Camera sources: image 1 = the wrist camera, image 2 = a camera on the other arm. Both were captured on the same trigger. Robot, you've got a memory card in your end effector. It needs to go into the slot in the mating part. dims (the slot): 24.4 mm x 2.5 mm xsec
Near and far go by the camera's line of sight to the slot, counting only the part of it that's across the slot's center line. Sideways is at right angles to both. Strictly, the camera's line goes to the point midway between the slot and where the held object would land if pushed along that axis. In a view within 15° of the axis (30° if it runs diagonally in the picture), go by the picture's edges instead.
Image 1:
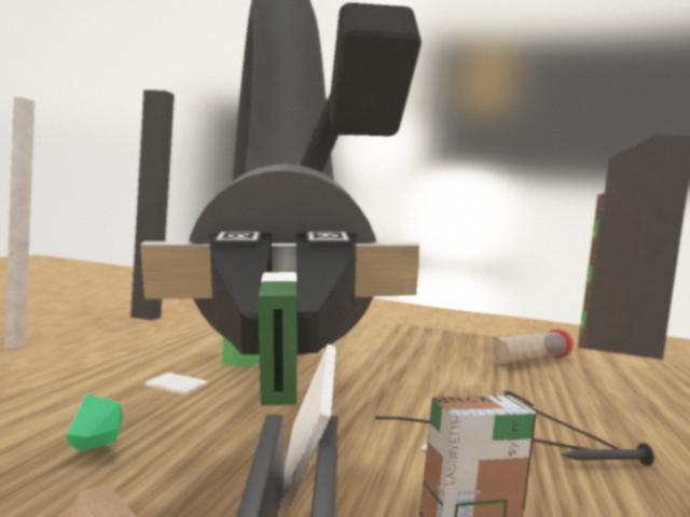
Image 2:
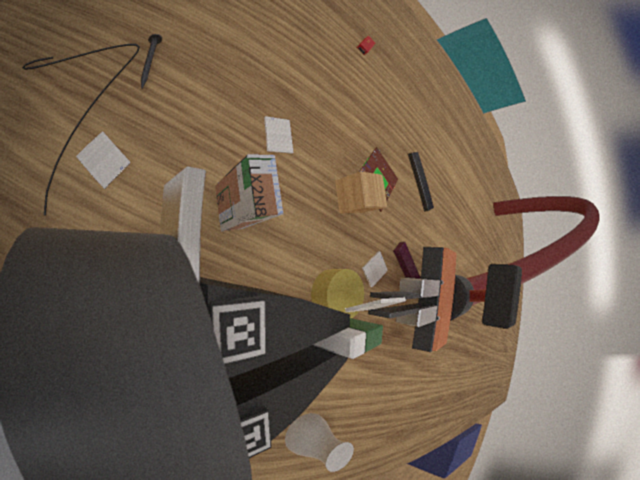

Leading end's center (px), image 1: (314, 386)
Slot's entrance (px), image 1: (278, 352)
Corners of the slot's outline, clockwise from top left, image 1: (272, 309), (282, 309), (283, 392), (274, 393)
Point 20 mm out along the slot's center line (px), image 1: (275, 387)
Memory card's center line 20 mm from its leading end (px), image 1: (307, 431)
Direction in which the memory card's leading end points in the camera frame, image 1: [0.01, -0.25, 0.97]
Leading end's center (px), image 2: (362, 306)
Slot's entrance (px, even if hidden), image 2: (355, 328)
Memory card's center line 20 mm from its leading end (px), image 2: (380, 304)
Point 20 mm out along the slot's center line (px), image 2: (375, 321)
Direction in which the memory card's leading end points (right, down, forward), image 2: [-0.65, -0.14, -0.74]
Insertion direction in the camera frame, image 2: [-0.67, -0.03, -0.74]
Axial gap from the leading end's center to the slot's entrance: 11.9 mm
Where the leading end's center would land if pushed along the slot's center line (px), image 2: (349, 309)
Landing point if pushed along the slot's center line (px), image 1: (312, 365)
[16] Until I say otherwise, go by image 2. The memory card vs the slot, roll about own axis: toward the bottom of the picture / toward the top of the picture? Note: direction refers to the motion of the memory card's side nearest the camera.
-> Up
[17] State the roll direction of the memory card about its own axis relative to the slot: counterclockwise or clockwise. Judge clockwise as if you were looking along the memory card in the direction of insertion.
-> Clockwise
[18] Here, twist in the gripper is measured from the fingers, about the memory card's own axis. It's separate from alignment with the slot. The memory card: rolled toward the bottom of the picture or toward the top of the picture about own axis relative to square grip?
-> Up
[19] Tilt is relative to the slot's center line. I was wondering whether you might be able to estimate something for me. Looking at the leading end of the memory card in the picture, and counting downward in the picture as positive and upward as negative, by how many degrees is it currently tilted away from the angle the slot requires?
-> -5°
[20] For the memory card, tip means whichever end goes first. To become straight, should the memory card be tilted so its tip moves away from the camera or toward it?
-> It should be tilted so its tip moves away from the camera.
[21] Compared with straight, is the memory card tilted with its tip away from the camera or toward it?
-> It's tilted with its tip toward the camera.
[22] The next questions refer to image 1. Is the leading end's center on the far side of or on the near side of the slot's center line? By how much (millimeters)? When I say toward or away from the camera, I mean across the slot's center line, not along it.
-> 4.2 mm to the far side
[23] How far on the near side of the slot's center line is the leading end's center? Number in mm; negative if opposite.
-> -4.2
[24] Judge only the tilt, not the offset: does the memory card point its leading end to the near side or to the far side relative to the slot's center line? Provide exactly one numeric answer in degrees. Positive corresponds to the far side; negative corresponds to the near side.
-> 0
